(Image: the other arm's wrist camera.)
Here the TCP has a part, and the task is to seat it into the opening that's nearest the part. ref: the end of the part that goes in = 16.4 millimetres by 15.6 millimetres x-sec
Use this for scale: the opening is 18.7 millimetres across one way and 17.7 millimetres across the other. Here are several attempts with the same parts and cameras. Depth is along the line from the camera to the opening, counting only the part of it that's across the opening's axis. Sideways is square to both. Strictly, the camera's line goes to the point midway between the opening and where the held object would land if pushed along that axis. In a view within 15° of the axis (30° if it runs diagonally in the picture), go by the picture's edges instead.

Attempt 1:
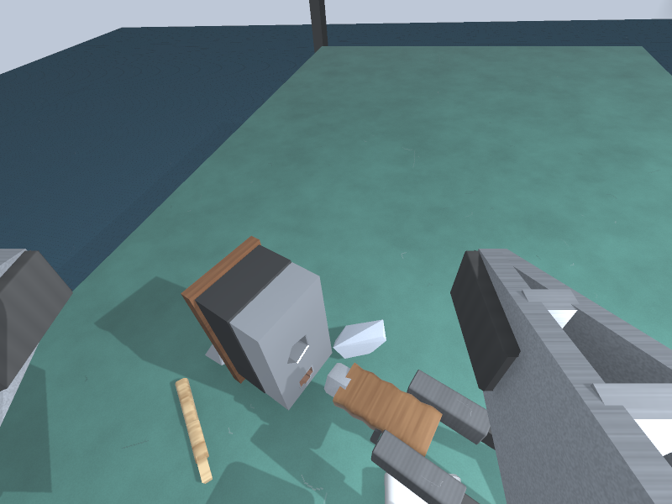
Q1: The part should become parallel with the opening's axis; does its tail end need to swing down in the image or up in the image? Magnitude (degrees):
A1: 1.9 degrees down

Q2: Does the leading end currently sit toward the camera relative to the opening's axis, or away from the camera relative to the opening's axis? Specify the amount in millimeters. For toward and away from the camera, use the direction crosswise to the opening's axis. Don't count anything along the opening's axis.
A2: 5 mm toward

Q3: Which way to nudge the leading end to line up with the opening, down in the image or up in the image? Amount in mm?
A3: 2 mm up

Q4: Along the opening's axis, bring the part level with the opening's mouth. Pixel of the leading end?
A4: x=293, y=351

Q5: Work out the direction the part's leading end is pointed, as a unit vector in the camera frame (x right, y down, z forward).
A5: [-0.84, -0.36, 0.41]

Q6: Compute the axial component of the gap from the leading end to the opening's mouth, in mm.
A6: 26

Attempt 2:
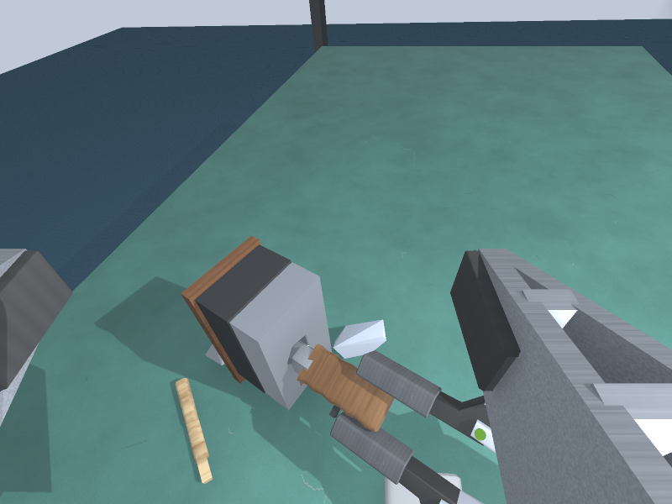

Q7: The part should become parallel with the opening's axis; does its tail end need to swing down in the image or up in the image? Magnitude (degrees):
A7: 0.0 degrees

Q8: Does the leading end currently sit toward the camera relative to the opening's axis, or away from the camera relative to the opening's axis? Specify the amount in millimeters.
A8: 1 mm toward

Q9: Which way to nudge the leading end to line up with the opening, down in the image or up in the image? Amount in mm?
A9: 2 mm up

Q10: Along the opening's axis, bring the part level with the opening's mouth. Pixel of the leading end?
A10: x=296, y=353

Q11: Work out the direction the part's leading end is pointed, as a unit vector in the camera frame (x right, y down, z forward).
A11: [-0.82, -0.37, 0.44]

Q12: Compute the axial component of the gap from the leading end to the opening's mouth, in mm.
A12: 2

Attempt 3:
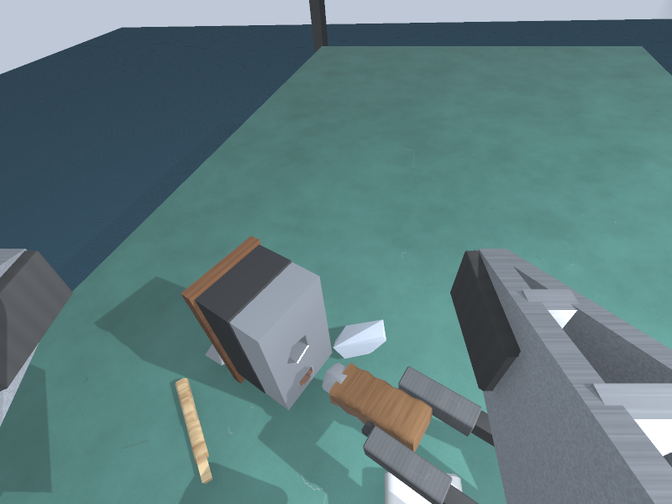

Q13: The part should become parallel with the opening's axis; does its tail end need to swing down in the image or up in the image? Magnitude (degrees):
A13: 2.5 degrees down

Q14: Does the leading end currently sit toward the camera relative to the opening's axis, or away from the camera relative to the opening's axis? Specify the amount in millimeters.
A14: 7 mm away

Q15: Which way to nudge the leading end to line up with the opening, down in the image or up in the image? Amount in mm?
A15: 2 mm up

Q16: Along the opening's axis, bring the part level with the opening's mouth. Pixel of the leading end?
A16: x=300, y=356

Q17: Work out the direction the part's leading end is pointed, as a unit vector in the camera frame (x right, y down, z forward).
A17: [-0.80, -0.27, 0.54]

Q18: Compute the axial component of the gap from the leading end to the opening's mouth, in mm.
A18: 21

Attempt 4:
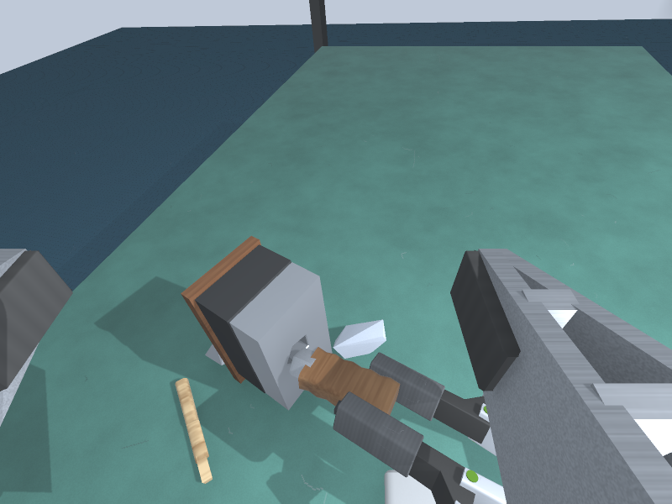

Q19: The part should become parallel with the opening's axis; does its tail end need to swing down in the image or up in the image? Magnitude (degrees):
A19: 8.0 degrees down

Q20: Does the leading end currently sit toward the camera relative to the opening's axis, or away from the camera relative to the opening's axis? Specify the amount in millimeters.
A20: 4 mm toward

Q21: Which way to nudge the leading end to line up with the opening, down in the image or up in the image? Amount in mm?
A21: 5 mm up

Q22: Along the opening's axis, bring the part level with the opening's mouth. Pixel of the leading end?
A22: x=290, y=357

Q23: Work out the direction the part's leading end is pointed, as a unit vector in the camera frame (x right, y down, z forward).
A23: [-0.89, -0.27, 0.37]

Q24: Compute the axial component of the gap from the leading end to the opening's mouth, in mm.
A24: 4

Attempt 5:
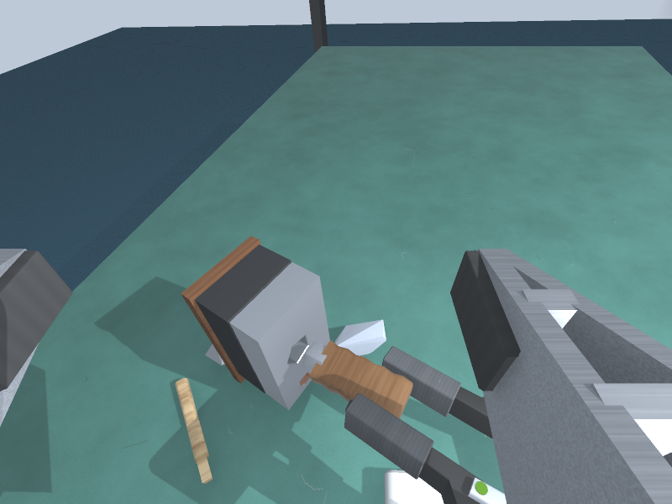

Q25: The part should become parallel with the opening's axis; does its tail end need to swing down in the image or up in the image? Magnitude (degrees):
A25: 4.3 degrees down

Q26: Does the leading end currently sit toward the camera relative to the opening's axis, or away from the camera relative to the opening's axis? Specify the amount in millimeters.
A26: 5 mm toward

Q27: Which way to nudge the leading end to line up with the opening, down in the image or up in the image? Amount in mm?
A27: 2 mm down

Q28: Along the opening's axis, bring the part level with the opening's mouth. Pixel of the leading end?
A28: x=297, y=346

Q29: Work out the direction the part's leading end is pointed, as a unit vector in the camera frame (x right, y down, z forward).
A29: [-0.86, -0.32, 0.41]

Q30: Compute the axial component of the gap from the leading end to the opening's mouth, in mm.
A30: 9

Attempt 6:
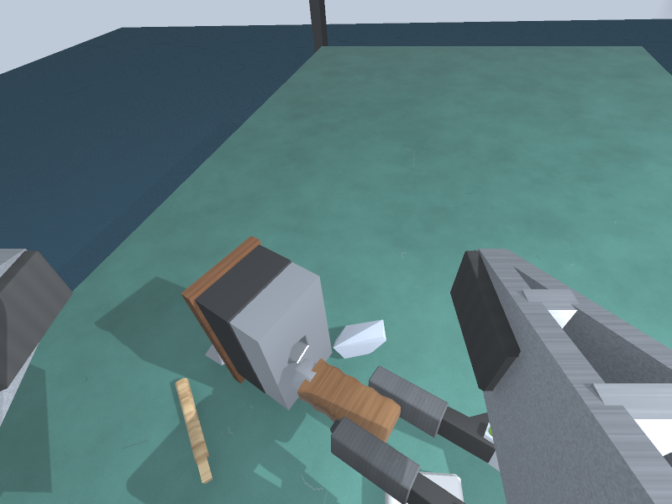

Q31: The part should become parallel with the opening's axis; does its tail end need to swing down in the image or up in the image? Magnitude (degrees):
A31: 1.9 degrees down

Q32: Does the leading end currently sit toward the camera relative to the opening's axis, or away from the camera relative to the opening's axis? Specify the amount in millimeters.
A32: 3 mm toward

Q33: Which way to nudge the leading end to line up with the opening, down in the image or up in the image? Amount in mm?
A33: 9 mm up

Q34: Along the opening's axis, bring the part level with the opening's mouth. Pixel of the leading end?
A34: x=288, y=363

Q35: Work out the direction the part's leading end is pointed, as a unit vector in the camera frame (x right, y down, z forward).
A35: [-0.83, -0.33, 0.45]

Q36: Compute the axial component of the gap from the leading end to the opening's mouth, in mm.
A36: 8

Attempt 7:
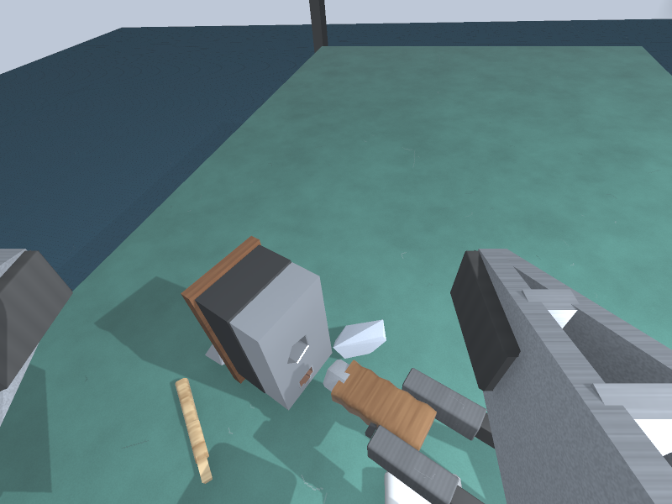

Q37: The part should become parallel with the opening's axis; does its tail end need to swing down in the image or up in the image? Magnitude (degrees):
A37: 0.0 degrees

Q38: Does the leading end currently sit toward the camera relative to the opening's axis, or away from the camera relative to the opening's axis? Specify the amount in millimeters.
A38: 0 mm

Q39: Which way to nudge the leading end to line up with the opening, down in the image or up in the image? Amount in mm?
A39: 0 mm

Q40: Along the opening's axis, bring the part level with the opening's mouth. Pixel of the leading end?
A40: x=298, y=350

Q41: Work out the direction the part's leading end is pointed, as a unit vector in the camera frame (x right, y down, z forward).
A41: [-0.81, -0.37, 0.45]

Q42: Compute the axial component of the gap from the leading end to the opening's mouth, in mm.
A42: 23

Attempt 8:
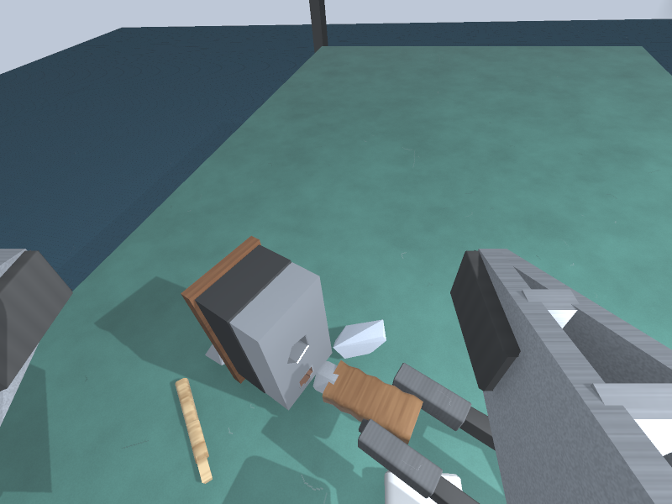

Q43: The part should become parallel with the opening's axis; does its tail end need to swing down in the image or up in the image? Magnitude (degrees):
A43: 6.0 degrees down

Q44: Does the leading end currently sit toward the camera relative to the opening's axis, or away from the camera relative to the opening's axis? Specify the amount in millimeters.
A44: 5 mm away

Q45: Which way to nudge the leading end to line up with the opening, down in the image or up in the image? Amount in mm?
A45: 4 mm up

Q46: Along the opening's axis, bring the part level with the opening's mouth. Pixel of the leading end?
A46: x=297, y=359

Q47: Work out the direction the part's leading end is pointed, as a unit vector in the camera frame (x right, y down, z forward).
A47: [-0.88, -0.32, 0.35]

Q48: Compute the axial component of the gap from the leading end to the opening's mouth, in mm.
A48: 16
